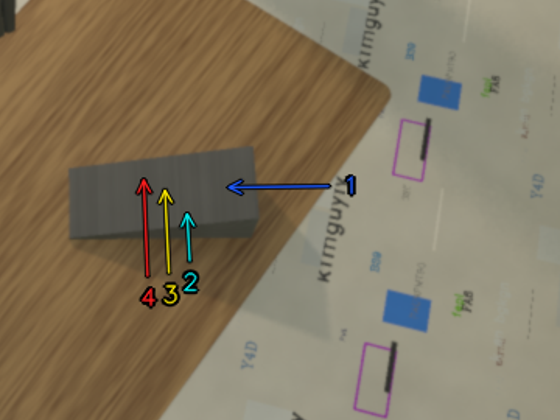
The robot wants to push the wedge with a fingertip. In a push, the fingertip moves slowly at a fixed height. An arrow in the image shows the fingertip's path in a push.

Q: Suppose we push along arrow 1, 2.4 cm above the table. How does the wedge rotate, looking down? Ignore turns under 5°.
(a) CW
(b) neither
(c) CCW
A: b
